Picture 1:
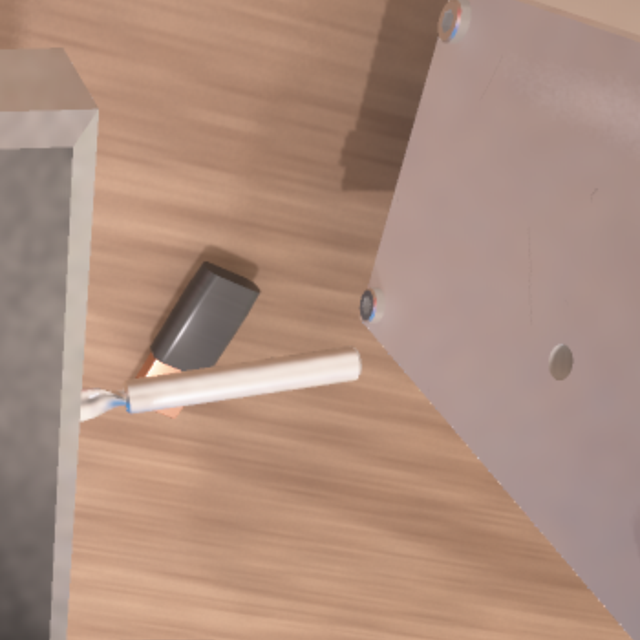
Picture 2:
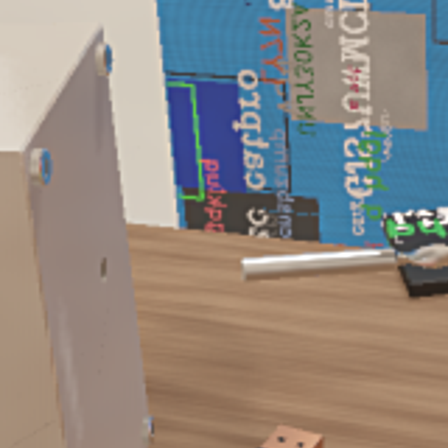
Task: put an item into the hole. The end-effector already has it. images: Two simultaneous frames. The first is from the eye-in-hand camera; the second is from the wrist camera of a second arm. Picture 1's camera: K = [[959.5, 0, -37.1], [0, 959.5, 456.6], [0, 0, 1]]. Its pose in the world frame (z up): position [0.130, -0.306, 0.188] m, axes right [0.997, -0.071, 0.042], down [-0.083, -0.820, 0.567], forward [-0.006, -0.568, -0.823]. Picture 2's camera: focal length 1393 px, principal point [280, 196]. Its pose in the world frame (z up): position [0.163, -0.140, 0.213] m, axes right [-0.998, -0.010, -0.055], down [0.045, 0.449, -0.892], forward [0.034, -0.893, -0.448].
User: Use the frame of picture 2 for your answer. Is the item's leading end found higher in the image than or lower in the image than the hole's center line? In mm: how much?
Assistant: 0.0 mm
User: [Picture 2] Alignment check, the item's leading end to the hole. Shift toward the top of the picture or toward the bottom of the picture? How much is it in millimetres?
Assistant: 0.0 mm
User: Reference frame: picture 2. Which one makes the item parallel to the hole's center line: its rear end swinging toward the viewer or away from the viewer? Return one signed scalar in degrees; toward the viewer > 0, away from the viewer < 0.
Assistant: 10
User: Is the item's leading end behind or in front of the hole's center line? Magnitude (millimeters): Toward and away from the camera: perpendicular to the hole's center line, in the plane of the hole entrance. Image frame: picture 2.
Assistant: 0.0 mm
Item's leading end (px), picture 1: [356, 362]
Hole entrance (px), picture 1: [560, 362]
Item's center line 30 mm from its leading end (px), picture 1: [119, 398]
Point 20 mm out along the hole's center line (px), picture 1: [407, 362]
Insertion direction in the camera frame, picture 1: [1.00, -0.01, 0.05]
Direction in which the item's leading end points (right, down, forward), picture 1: [0.99, -0.15, -0.08]
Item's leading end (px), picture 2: [241, 270]
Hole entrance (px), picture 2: [104, 269]
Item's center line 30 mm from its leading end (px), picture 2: [399, 259]
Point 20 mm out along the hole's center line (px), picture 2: [207, 270]
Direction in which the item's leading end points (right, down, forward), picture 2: [-1.00, 0.07, -0.06]
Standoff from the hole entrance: 26.6 mm
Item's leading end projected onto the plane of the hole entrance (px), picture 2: [104, 269]
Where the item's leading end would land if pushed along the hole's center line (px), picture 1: [560, 362]
